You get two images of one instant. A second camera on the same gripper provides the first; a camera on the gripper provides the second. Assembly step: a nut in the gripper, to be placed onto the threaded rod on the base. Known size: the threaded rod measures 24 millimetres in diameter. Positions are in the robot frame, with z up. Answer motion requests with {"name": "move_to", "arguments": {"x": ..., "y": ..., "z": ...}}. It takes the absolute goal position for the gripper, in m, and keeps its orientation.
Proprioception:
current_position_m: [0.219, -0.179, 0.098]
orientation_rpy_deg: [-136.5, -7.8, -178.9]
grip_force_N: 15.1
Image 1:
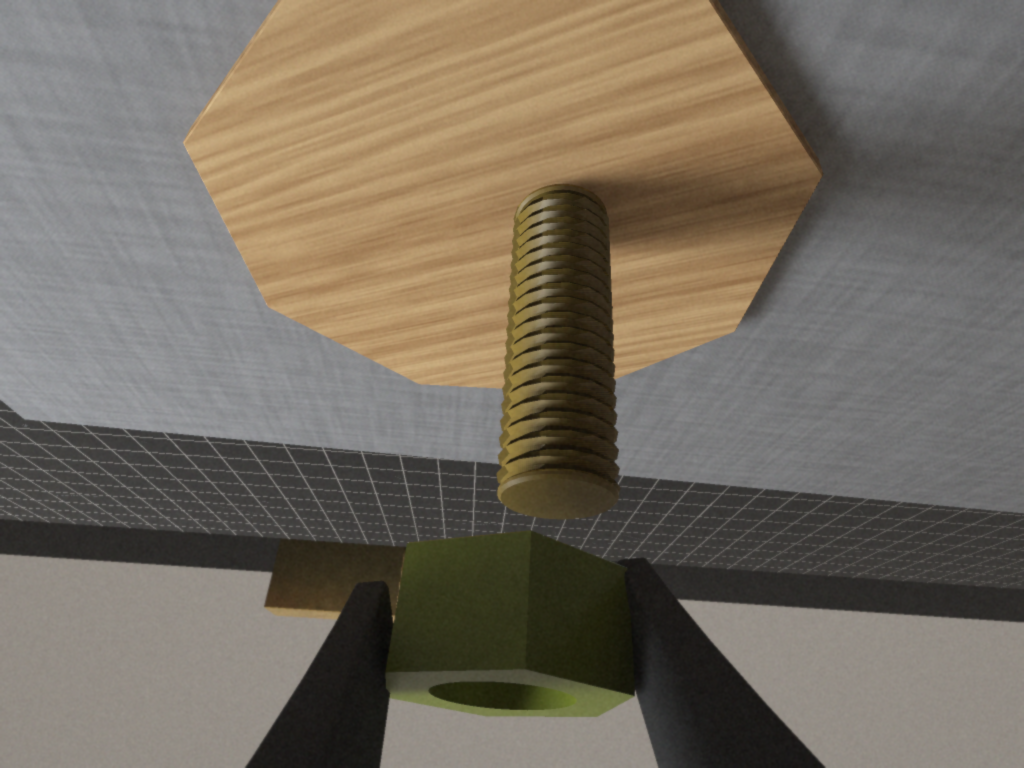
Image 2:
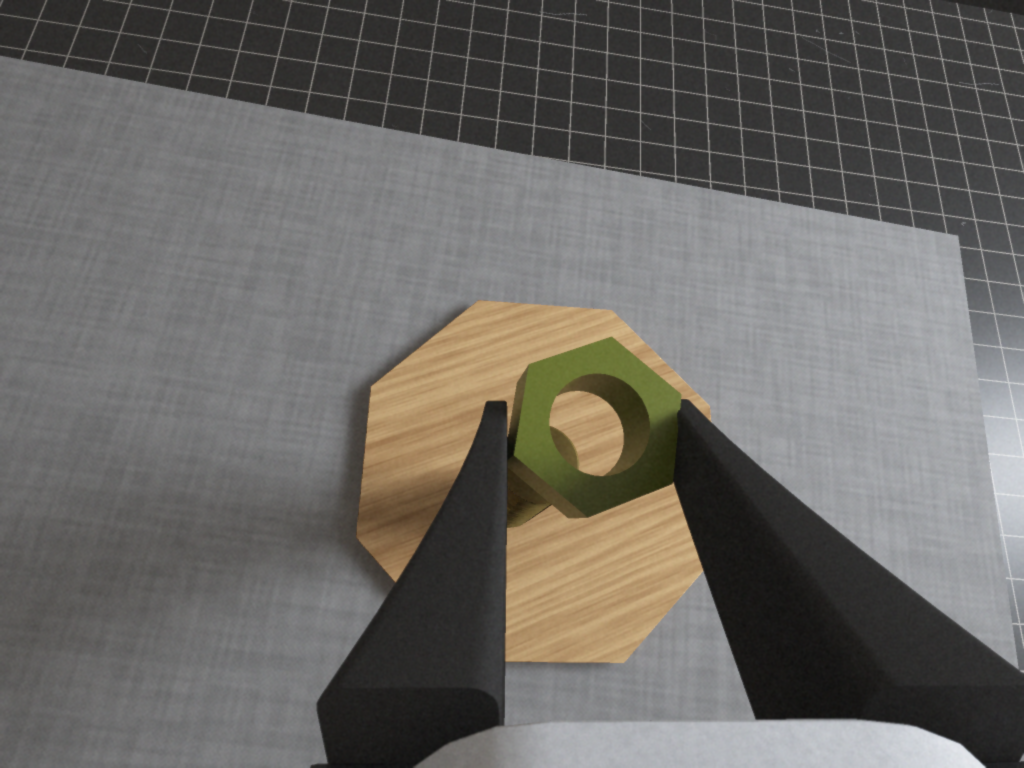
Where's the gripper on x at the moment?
0.219
